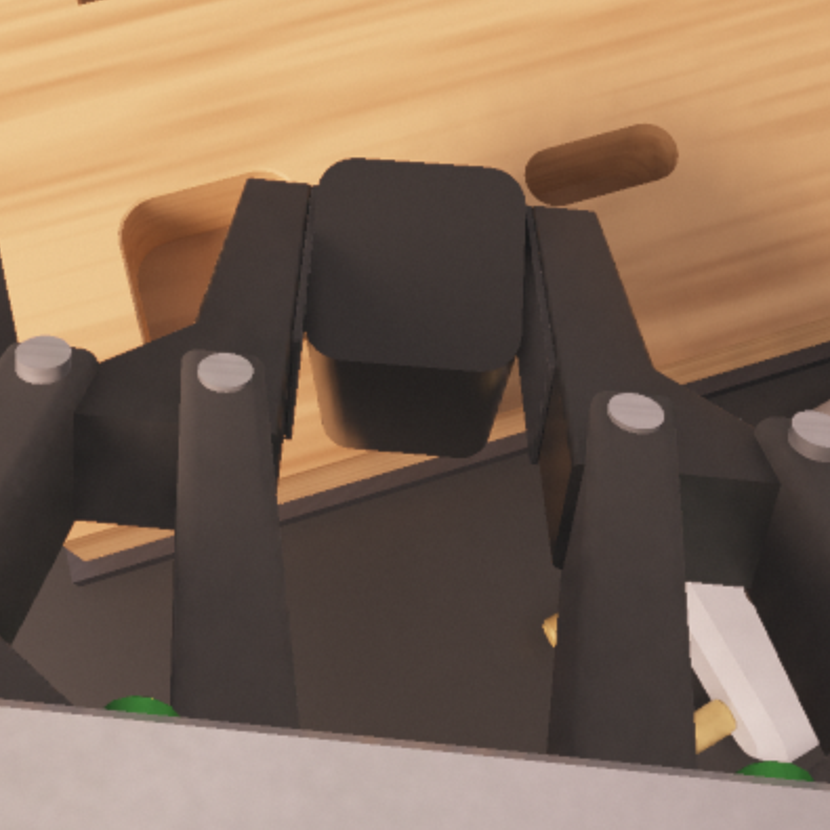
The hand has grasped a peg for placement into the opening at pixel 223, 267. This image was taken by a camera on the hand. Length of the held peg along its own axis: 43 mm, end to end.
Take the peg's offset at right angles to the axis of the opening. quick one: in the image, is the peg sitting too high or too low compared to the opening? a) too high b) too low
b
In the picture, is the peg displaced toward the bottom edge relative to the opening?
Yes
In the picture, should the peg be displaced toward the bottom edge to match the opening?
No
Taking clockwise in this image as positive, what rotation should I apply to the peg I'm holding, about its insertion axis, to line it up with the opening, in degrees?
-22°
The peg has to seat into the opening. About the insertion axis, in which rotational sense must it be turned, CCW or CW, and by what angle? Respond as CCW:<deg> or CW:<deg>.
CCW:22
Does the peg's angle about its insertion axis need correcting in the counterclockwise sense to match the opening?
Yes.
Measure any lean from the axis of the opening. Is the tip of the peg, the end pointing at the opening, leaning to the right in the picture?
Yes
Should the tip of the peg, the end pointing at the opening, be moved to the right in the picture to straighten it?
No
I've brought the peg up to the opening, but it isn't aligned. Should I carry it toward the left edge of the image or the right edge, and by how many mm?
The left edge, 24.3 mm
